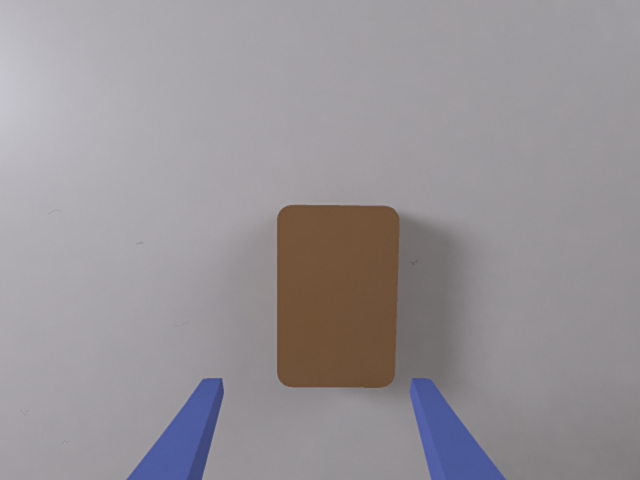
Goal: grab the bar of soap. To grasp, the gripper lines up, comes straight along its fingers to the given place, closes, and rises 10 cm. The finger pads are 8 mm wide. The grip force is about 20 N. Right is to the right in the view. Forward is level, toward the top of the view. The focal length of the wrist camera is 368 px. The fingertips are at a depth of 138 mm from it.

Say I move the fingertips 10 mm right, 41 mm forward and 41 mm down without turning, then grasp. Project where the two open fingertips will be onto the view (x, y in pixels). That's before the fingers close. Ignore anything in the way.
[265, 258] and [412, 259]

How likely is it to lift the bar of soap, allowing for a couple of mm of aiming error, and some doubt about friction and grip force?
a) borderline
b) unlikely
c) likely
c

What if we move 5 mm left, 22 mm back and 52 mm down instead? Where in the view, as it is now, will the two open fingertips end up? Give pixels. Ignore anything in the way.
[240, 376] and [374, 376]

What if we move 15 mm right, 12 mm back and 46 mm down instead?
[276, 362] and [416, 362]

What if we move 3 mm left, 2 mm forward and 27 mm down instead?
[231, 350] and [389, 350]
